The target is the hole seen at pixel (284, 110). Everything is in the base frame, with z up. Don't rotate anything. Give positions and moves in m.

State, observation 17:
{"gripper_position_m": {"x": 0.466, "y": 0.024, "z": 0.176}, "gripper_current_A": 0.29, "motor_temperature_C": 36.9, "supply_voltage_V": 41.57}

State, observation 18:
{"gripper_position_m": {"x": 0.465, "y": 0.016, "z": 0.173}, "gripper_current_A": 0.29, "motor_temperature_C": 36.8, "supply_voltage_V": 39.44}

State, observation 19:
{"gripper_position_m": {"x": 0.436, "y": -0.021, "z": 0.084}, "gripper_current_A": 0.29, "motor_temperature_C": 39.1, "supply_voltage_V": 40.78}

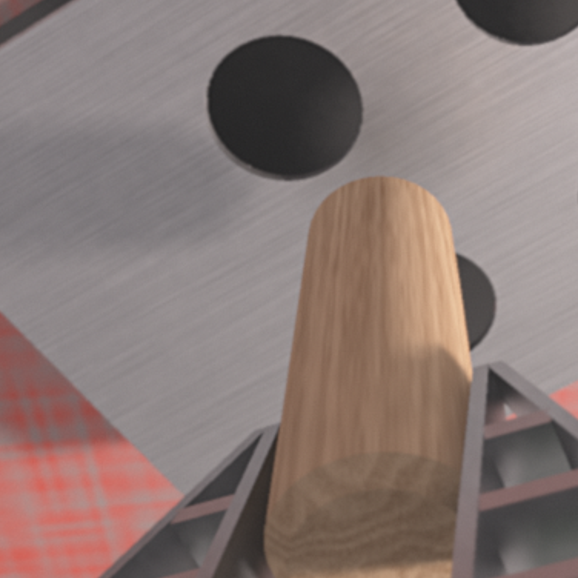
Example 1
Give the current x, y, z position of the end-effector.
{"x": 0.436, "y": -0.021, "z": 0.084}
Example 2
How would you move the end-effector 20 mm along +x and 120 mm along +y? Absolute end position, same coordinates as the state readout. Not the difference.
{"x": 0.456, "y": 0.099, "z": 0.084}
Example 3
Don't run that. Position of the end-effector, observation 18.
{"x": 0.465, "y": 0.016, "z": 0.173}
